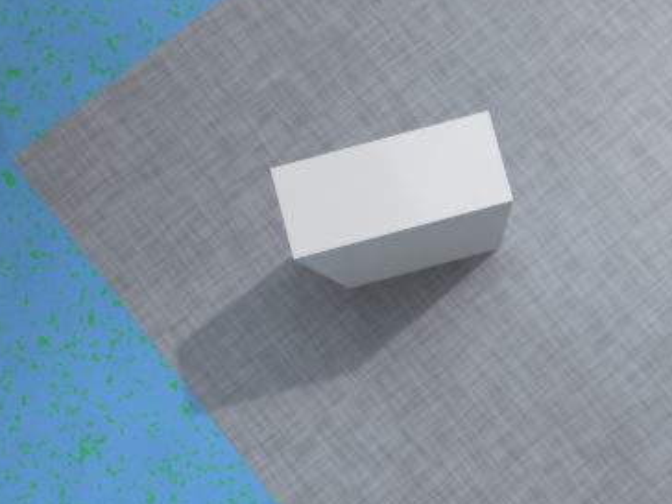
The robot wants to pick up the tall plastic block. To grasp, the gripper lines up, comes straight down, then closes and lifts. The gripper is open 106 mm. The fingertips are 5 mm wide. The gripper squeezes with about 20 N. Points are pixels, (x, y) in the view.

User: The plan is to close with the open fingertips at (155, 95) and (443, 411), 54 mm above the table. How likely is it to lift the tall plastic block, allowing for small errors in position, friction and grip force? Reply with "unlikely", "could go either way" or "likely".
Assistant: unlikely
